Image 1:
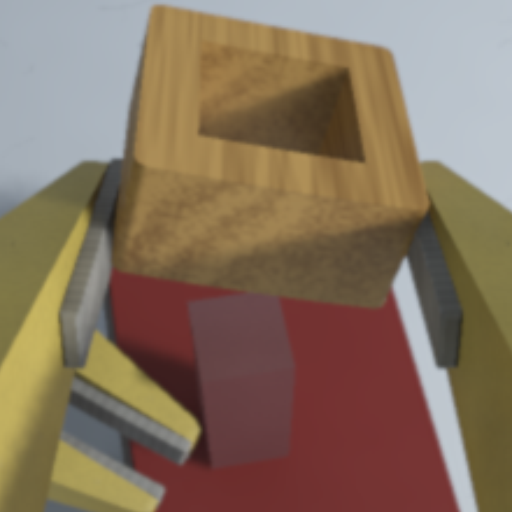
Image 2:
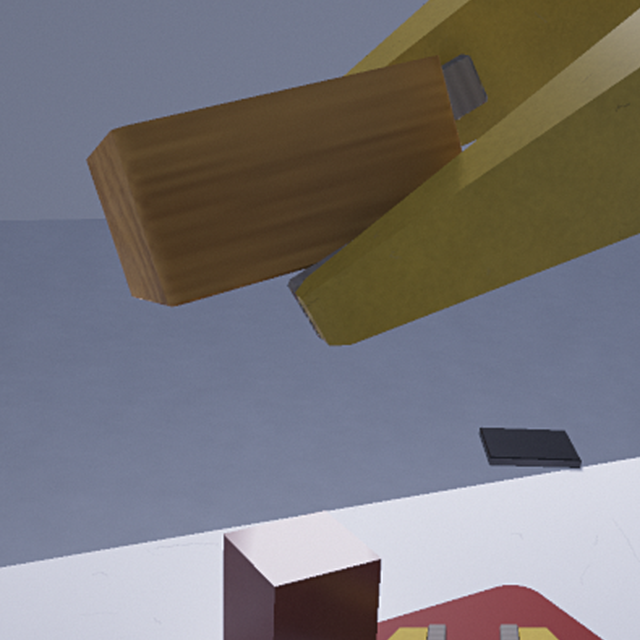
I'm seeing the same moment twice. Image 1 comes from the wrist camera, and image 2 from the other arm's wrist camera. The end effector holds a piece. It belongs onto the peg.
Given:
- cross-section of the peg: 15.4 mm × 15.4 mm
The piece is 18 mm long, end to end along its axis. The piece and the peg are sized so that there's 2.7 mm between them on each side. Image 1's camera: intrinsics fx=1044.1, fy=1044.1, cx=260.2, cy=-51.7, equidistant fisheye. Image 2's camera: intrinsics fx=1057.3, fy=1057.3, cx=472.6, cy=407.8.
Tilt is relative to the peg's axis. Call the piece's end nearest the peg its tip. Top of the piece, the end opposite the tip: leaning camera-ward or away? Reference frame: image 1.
Away
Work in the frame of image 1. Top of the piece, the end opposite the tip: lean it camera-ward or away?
Camera-ward
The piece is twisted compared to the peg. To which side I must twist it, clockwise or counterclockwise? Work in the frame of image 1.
Counterclockwise
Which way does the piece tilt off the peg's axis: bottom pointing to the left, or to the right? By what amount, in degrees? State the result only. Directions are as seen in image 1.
Left, 14.2 deg
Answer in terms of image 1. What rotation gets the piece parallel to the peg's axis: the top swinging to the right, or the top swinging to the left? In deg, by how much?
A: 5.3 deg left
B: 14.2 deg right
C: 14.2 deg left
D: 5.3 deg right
C
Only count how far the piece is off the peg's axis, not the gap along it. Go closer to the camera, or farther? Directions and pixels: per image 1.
Closer.
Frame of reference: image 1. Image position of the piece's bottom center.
(247, 200)
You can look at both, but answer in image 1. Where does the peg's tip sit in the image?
(240, 334)
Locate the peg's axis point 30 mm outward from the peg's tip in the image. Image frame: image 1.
(236, 241)
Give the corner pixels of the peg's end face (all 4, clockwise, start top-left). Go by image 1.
(187, 301), (276, 287), (295, 367), (201, 382)
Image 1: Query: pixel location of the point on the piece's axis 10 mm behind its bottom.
(264, 145)
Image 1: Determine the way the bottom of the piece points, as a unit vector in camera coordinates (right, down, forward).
[-0.24, 0.86, 0.45]
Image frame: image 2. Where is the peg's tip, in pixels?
(301, 545)
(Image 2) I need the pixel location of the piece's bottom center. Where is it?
(293, 260)
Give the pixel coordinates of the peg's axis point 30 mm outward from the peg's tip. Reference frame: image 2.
(309, 328)
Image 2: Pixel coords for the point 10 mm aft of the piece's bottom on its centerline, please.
(269, 177)
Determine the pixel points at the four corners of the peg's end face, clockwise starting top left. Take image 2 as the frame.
(223, 533), (325, 510), (381, 558), (274, 586)
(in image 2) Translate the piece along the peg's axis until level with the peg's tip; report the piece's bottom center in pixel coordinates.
(285, 542)
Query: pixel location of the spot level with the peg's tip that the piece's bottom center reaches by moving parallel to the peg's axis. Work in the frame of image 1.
(249, 325)
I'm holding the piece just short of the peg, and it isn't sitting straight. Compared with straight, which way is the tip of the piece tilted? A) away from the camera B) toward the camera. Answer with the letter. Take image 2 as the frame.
B
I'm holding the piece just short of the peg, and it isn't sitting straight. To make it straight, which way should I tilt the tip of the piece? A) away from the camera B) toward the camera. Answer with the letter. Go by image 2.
A
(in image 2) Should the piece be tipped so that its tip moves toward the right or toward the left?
Its tip should move toward the left.
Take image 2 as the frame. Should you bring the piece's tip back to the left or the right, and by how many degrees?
The left, 18.0°
